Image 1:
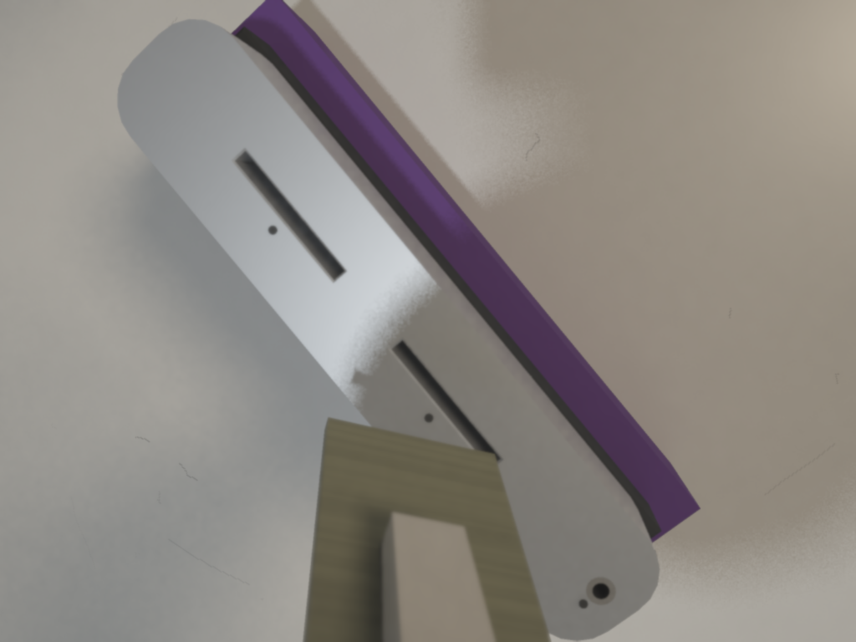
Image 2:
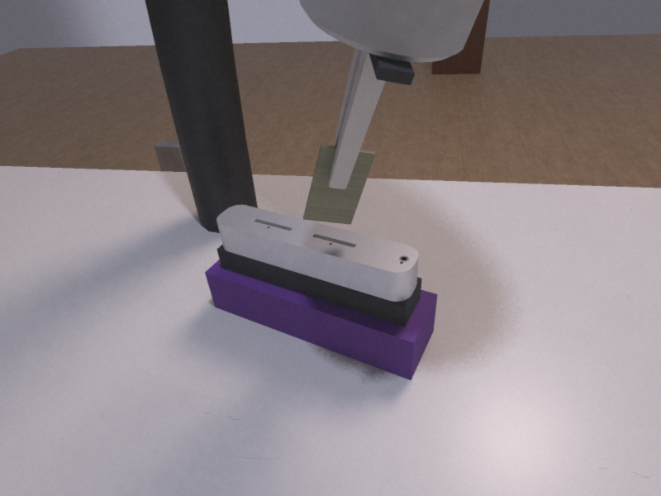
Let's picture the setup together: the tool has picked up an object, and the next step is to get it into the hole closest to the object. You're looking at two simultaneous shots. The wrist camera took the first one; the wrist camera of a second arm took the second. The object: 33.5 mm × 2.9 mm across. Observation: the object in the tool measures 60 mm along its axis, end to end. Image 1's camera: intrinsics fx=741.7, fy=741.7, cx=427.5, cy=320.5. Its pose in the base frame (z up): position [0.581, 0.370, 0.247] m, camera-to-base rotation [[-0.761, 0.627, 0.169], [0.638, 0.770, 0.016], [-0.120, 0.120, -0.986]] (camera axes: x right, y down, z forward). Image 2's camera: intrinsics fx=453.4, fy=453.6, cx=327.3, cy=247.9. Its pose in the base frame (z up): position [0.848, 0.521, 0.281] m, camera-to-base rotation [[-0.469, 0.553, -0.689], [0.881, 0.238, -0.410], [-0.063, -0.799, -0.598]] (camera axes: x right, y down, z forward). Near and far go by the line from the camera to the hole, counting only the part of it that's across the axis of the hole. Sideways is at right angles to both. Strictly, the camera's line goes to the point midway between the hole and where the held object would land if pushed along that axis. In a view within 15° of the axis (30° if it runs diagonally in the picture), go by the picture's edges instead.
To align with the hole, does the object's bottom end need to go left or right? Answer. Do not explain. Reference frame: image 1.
right

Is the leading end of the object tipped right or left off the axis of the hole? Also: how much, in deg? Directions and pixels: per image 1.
16 degrees left

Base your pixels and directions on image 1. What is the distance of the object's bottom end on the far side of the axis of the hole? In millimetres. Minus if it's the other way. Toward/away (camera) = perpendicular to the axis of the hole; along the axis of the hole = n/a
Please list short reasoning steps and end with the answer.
Image 1: leading end at [410, 441], hole at [445, 404]
Image 2: leading end at [327, 220], hole at [333, 240]
Let g be the gap along the axis, d the offset away from image 1's camera, and s the offset to the right in image 1
s ≈ -3.3 mm
In image 1 it looks 9.3 mm out along the axis: 0.25 g + 0.97 d + 0.04 s = 9.3
In image 2 it looks 13.8 mm out along the axis: 0.81 g - 0.58 d - 0.04 s = 13.8
Solving: g = 20.1 mm, d = 4.5 mm
Answer: 4.5

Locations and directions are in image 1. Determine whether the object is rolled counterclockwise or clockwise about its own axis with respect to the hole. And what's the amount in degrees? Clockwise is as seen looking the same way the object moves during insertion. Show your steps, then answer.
Across its leading end, its midline runs from [326, 423] to [492, 459]
Matched to the hole, that would run from [352, 384] to [465, 494]
So it's rolled about 33° counterclockwise
Answer: 33 degrees counterclockwise

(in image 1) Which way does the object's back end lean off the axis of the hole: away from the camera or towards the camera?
away

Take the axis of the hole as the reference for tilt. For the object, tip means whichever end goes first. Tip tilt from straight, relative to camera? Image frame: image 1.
9° toward the camera.

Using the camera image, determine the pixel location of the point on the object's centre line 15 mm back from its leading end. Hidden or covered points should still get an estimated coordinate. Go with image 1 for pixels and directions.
[415, 486]

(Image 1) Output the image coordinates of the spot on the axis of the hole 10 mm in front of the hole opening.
[441, 415]

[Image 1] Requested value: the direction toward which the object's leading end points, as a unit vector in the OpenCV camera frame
[-0.08, -0.37, 0.93]

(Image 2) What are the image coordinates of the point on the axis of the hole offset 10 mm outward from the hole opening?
[333, 229]

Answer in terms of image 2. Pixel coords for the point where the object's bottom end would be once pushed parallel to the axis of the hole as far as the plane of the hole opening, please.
[329, 244]

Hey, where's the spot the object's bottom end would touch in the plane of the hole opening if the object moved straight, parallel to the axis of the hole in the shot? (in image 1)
[423, 416]

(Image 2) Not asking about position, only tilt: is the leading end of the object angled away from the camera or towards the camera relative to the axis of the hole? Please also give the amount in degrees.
10 degrees away

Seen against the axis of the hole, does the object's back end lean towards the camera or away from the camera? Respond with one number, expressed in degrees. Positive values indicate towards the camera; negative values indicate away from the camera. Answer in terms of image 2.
10
